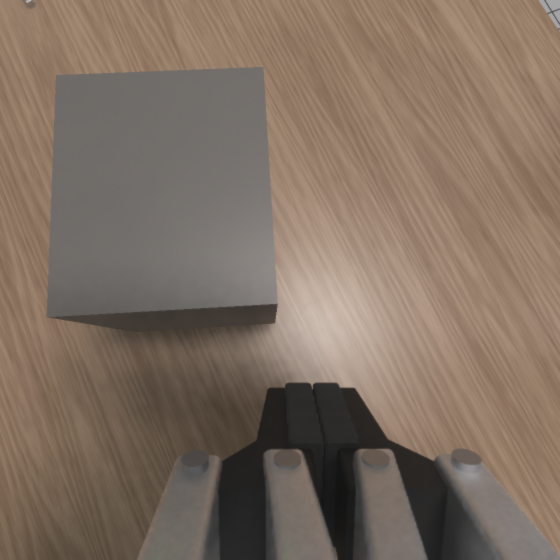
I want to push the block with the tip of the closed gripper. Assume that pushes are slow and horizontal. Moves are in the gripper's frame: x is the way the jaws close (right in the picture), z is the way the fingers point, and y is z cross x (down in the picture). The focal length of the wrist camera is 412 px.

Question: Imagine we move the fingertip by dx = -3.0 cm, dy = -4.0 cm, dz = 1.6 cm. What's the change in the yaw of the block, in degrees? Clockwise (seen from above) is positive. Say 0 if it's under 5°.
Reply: 0
